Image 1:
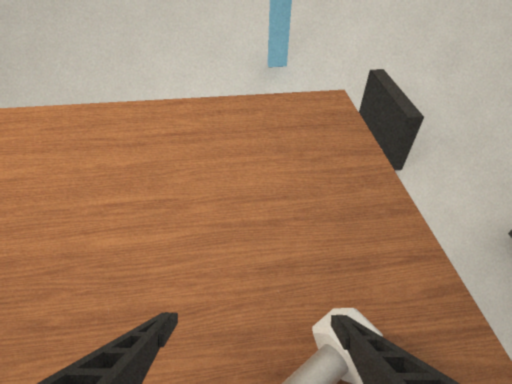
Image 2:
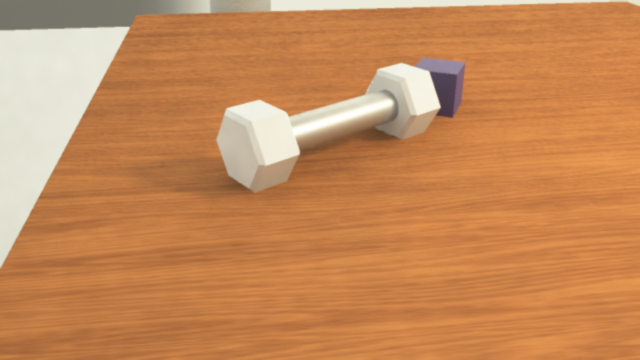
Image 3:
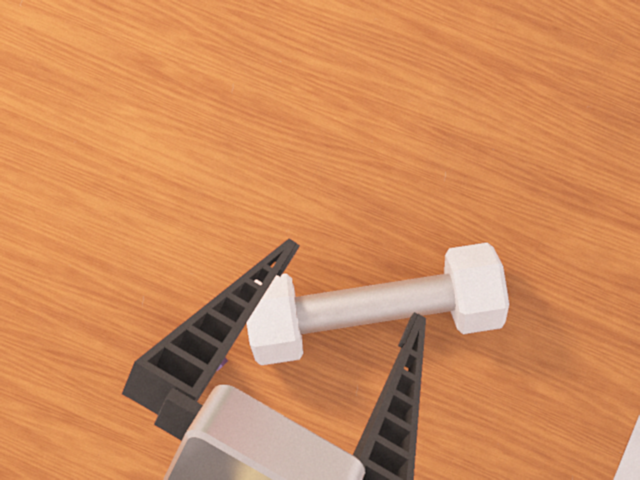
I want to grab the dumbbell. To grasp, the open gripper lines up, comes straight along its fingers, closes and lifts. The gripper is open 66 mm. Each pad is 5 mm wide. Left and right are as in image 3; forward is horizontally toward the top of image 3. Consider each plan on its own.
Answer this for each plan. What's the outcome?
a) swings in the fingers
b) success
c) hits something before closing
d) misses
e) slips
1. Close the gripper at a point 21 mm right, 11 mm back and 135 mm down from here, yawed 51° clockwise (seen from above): b
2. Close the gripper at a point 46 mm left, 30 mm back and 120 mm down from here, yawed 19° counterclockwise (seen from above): a
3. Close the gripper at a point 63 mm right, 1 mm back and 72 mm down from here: d
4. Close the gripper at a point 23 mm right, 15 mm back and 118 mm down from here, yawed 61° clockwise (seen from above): e
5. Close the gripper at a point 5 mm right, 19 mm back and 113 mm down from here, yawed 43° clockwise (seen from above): e
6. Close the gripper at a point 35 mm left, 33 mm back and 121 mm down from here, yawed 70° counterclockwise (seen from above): c
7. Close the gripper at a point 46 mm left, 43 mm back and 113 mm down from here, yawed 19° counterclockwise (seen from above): e
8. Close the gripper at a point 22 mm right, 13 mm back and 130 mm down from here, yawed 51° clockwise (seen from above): b
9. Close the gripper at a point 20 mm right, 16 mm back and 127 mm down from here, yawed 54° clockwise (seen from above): b
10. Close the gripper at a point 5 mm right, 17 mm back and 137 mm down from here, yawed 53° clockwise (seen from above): b
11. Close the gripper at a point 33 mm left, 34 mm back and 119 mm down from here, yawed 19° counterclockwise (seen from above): a
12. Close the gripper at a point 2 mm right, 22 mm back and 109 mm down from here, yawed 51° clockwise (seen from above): d
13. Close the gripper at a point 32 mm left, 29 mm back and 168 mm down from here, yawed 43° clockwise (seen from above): c
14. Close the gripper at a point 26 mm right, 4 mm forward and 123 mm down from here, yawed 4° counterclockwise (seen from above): c
